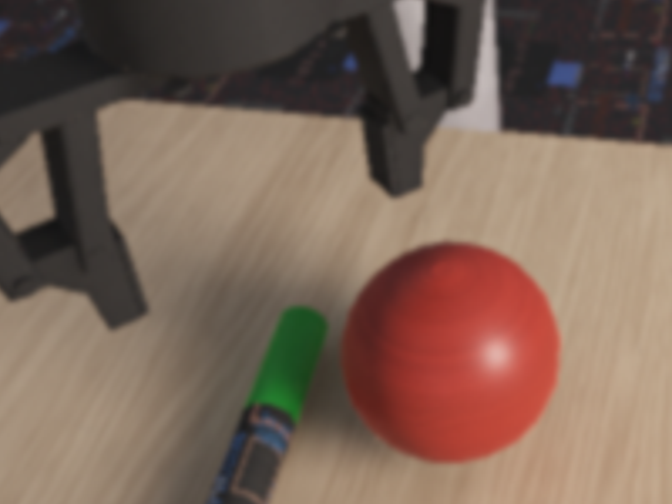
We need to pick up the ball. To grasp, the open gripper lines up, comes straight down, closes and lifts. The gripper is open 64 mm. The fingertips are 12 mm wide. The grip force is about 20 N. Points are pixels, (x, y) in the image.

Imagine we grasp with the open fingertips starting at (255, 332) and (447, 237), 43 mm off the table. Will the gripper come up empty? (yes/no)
yes
